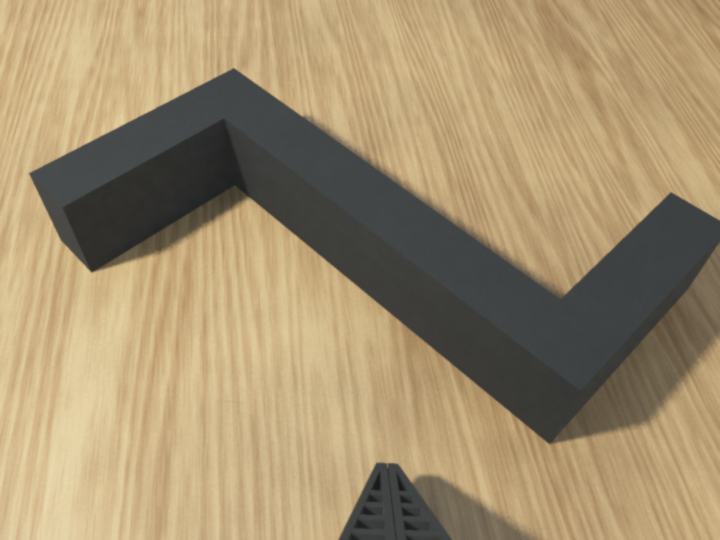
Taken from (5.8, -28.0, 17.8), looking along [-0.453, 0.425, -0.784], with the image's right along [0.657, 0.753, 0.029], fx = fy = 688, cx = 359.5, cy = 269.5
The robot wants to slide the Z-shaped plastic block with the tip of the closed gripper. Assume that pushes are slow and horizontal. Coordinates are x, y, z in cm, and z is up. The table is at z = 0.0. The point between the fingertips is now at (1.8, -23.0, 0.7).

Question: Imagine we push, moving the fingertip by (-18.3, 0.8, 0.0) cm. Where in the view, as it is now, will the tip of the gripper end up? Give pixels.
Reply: (74, 116)

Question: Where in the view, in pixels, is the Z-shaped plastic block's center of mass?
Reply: (372, 233)

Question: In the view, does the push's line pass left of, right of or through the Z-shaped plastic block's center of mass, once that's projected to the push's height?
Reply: Left of it

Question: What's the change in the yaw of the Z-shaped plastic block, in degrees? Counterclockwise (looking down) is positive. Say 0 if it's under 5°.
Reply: -18
